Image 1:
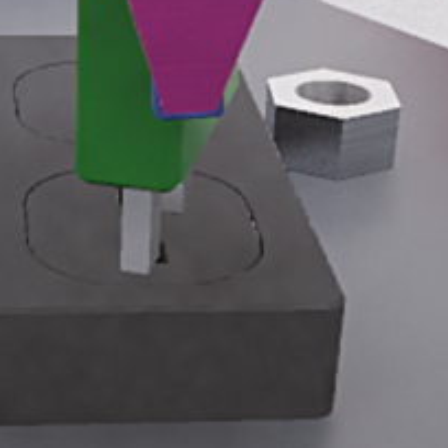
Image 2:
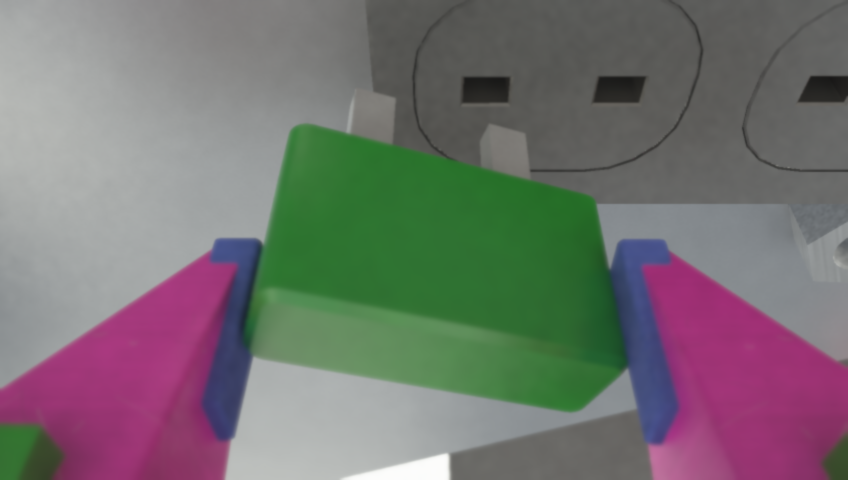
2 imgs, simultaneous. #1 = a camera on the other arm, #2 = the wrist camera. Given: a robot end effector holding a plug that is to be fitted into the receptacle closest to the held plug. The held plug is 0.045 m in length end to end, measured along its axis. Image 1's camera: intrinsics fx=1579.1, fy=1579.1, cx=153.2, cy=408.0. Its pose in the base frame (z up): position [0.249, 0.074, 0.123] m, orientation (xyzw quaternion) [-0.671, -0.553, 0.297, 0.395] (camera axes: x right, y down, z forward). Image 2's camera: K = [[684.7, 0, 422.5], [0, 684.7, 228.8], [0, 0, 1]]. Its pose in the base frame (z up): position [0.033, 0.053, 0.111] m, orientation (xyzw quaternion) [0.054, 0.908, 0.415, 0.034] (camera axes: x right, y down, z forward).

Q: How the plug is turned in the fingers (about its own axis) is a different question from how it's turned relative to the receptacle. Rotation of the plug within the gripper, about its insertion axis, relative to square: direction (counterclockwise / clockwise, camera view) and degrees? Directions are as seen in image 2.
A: clockwise, 19°
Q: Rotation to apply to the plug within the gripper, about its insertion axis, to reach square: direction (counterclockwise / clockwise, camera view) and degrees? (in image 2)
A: counterclockwise, 19°
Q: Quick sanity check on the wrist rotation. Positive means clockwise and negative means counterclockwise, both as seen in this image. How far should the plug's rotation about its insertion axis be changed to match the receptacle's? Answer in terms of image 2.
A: -19°
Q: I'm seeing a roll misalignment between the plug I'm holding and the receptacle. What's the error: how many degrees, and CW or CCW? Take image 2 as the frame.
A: 19° CW
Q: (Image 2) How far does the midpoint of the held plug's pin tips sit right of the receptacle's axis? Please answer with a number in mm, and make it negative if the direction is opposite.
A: -18.7
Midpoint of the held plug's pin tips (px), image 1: (157, 235)
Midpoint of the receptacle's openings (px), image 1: (141, 222)
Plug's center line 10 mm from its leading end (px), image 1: (160, 171)
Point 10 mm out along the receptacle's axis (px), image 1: (143, 163)
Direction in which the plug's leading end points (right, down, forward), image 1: [-0.04, 0.86, 0.51]
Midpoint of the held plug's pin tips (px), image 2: (439, 118)
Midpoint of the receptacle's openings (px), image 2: (552, 91)
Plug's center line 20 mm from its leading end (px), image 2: (438, 210)
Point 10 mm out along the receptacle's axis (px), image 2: (559, 131)
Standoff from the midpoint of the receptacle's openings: 6.3 mm
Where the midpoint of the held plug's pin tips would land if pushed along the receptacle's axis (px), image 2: (439, 93)
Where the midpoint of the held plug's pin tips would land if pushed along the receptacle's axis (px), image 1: (155, 273)
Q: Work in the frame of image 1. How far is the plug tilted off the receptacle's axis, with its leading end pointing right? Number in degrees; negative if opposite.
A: 0
